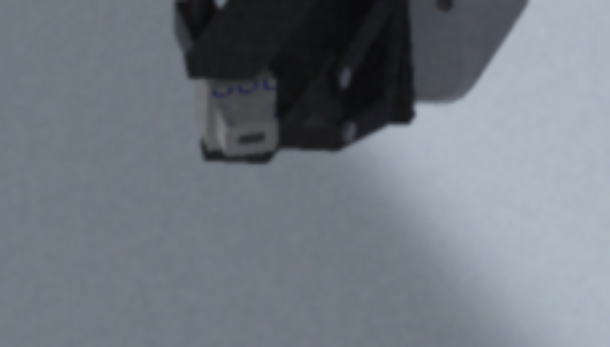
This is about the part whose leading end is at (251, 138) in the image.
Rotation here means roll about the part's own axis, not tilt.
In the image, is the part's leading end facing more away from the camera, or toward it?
toward

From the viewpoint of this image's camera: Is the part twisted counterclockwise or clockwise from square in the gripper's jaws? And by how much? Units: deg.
clockwise, 10.2°
